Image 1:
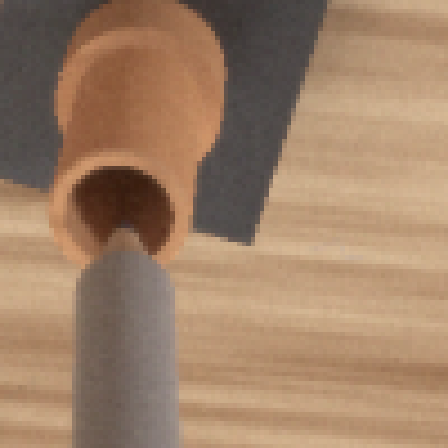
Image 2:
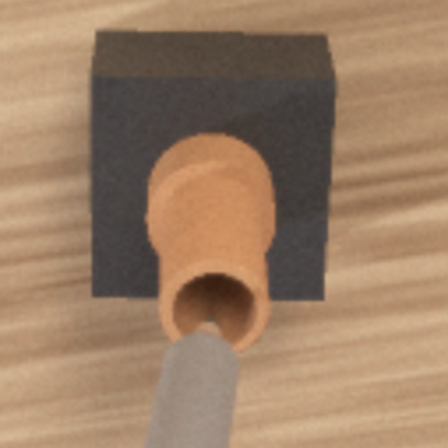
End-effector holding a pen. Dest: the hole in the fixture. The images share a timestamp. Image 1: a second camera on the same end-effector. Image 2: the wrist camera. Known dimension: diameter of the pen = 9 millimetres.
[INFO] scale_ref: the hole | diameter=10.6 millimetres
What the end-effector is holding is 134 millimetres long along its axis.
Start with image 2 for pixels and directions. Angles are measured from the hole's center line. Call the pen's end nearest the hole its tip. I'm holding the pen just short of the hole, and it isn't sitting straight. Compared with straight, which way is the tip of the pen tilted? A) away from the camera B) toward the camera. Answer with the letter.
A
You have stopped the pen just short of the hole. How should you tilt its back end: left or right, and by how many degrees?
Right, 5°
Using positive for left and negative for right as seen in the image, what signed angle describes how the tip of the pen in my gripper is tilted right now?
-5°
